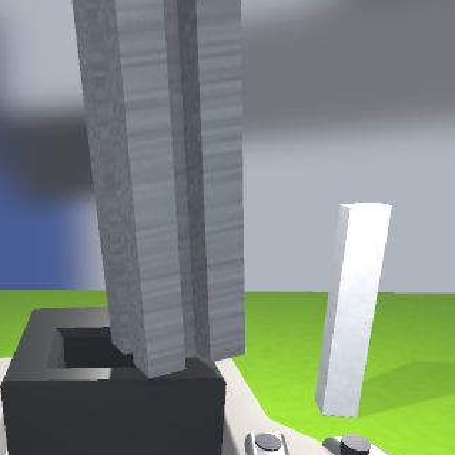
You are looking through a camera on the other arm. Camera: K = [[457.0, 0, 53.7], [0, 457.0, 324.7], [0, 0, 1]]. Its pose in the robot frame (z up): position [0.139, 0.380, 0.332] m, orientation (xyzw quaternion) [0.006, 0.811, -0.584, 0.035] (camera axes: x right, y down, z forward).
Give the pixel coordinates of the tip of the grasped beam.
(173, 348)

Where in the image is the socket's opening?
(103, 345)

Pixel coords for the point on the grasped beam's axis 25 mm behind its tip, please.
(165, 228)

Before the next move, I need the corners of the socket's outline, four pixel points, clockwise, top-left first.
(62, 330), (144, 328), (154, 362), (55, 364)

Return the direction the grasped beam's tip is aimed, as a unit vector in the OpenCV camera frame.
[0.15, 0.93, 0.33]

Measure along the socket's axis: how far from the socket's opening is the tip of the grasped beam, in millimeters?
4.4 mm

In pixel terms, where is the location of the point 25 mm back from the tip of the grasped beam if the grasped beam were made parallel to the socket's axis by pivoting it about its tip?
(177, 227)

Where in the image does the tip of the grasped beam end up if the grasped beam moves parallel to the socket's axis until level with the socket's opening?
(172, 367)

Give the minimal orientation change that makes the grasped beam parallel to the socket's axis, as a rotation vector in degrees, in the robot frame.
[0, -5, 0]

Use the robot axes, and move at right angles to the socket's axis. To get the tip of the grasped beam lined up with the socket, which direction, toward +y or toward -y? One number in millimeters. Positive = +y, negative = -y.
-14.0

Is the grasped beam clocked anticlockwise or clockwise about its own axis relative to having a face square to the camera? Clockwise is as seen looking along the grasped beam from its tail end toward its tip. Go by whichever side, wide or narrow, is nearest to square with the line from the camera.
anticlockwise

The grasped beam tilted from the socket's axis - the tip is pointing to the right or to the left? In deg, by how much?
right, 5°

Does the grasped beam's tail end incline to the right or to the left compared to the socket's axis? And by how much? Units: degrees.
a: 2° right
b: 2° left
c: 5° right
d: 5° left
d

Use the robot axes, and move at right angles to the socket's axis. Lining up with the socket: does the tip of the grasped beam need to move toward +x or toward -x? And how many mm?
+x, 13.6 mm

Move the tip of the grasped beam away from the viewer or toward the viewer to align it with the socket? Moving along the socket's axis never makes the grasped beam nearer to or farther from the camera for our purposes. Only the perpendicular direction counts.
away

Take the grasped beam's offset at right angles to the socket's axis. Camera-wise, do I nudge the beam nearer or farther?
farther

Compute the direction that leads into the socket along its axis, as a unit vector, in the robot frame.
[0.00, -0.02, -1.00]

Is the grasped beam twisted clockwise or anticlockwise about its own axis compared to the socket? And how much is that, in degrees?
anticlockwise, 18°

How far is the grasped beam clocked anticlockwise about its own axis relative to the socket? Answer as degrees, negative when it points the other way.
18
